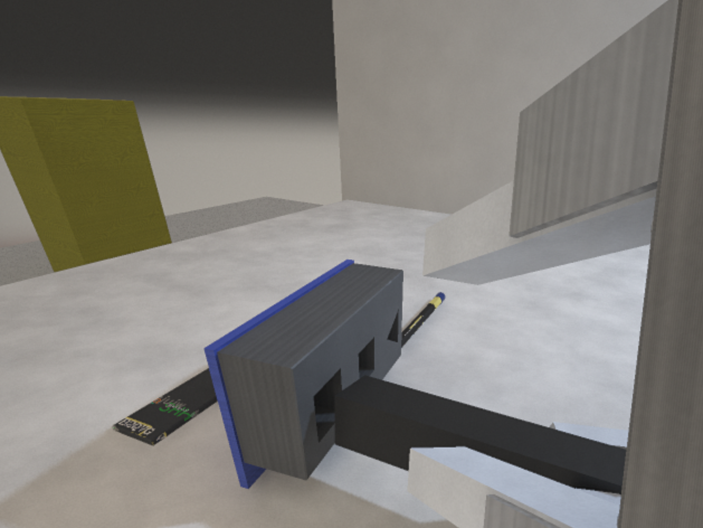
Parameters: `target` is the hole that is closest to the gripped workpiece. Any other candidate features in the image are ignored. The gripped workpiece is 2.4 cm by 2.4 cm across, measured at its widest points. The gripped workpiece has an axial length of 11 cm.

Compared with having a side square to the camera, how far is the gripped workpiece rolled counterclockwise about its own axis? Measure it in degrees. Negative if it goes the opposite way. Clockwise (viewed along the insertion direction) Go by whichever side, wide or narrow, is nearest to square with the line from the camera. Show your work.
Across its tip, its midline runs from [349, 431] to [350, 384]
Square to the camera, that would run from [341, 435] to [358, 383]
So it's rolled about 34° counterclockwise
=> 34

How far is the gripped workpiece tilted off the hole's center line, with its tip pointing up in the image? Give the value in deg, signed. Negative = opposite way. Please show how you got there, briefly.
Tip at [350, 409]
50 mm back along its center line: [456, 443]
If it were straight, that would be at [460, 435]
The difference has a component of 8.8 px down in the image
At about 2.47 px/mm, that's 8.8 / 2.47 = 3.6 mm
Its tail end leans asin(3.6 / 50) = 4° that way, so its tip points up in the image
=> 4

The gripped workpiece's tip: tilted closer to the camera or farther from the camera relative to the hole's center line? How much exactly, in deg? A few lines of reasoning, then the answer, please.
If it were straight, the gripped workpiece would be seen about 68° from end-on
It's seen about 62° from end-on
Its tail end leans 68 - 62 = 6° closer to the camera, so its tip points farther from the camera
=> 6° farther

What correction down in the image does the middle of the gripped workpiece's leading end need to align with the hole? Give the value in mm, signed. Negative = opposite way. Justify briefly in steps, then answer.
Tip at [350, 409], hole at [329, 405]
Gap along the axis ≈ 10.1 mm
Pushed straight in, it lands at [329, 404]
Its miss has a component of 1.0 px up in the image
Scale that way ≈ 2.24 px/mm
Offset = 1.0 / 2.24 = 0.4 mm
=> 0.4

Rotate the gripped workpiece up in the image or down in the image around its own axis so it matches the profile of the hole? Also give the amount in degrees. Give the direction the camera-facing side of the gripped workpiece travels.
7° down

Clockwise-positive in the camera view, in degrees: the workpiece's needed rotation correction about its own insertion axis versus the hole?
-7°

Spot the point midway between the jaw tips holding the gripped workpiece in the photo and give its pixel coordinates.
[556, 482]

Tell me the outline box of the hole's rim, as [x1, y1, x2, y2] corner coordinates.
[313, 367, 343, 443]

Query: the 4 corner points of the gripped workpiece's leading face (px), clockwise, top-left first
[334, 395], [364, 374], [363, 420], [334, 444]

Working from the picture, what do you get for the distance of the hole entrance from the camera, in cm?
19.4 cm

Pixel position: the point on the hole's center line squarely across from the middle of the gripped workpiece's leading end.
[350, 410]

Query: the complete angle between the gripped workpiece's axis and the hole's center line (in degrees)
7
